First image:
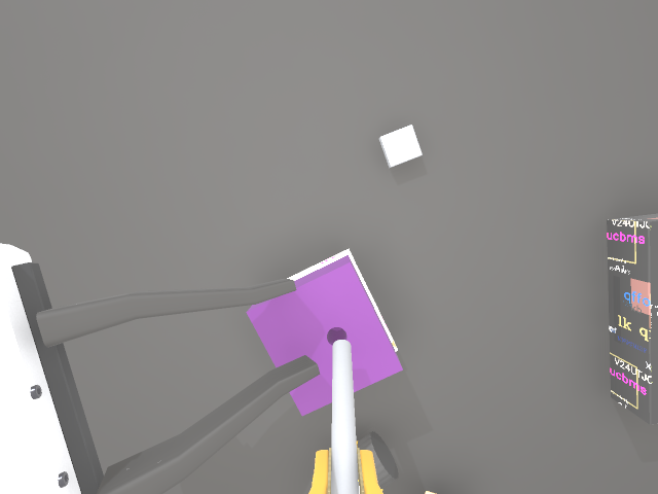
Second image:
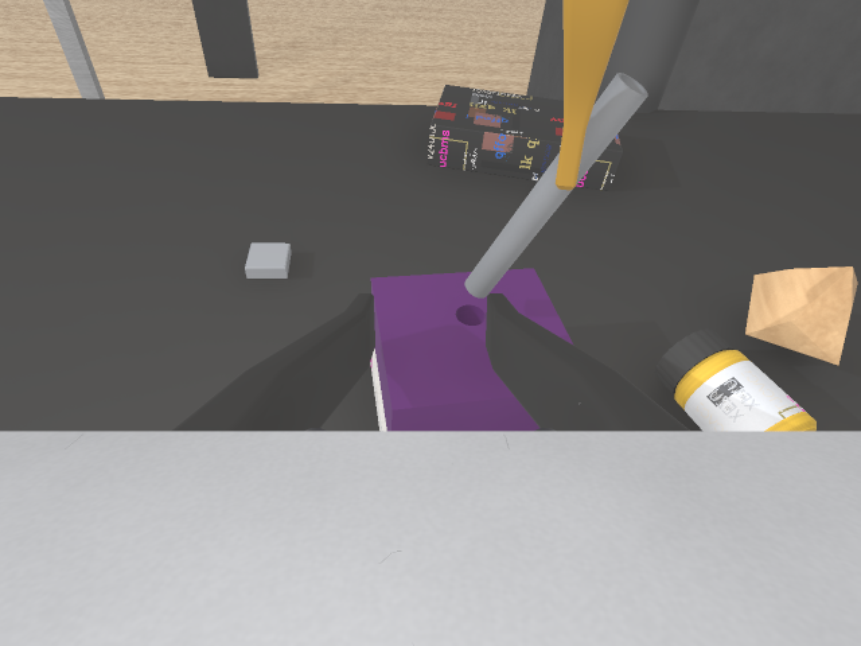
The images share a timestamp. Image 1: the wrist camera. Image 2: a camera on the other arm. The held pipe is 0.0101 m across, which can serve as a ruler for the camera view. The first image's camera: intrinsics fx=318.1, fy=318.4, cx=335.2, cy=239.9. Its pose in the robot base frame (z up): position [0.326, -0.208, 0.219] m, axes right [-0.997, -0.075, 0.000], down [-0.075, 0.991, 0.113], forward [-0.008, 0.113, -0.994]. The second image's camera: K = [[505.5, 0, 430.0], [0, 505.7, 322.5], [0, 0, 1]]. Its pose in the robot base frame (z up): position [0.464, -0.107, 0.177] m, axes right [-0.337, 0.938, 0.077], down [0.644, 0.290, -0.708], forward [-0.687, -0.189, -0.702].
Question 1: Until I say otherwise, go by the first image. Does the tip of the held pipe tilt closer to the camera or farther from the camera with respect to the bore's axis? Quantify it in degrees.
21° closer

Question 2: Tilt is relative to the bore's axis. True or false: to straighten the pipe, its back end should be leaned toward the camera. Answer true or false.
true

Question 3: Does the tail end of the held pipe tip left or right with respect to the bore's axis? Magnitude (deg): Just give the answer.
1° left
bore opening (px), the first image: (336, 336)
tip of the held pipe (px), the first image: (341, 346)
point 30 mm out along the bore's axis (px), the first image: (337, 361)
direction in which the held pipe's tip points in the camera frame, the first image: [0.00, -0.46, 0.89]
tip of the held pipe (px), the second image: (476, 287)
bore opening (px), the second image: (470, 315)
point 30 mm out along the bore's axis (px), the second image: (481, 254)
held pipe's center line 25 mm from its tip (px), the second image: (510, 243)
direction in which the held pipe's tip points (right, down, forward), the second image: [-0.42, 0.58, 0.70]
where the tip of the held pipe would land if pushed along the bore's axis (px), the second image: (472, 310)
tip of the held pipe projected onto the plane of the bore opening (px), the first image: (341, 337)
